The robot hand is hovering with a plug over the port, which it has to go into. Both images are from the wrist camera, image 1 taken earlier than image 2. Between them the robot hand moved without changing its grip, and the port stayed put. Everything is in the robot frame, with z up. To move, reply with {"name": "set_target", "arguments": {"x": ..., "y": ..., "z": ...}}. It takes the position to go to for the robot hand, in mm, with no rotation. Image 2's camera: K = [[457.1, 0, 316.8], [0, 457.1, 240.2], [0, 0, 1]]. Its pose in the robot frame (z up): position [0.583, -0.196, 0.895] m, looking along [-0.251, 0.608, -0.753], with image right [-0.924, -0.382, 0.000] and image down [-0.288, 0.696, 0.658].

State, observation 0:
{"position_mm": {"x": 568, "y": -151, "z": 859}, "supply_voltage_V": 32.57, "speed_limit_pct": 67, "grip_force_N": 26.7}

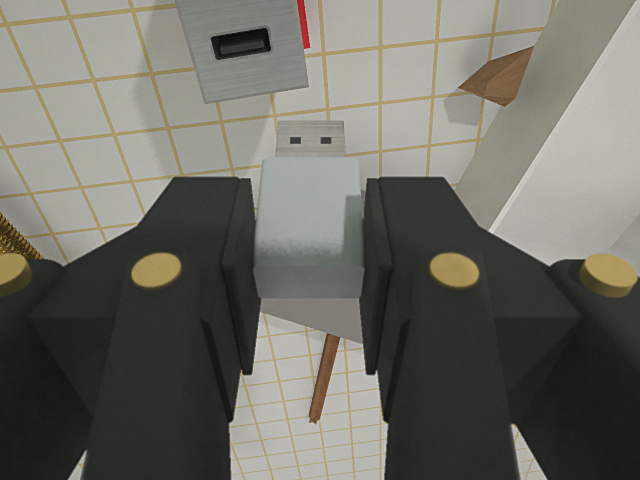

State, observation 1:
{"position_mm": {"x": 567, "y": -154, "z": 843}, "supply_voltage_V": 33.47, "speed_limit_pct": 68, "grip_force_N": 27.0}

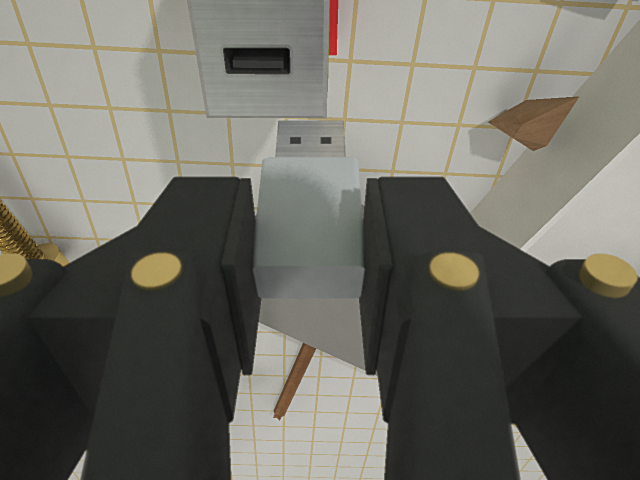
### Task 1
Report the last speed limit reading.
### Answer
68%
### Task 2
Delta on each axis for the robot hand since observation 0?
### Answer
{"x": -1, "y": -3, "z": -16}
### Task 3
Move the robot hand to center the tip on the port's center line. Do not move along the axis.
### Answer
{"name": "set_target", "arguments": {"x": 580, "y": -158, "z": 843}}
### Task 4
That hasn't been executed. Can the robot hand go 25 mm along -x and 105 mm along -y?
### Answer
{"name": "set_target", "arguments": {"x": 542, "y": -259, "z": 843}}
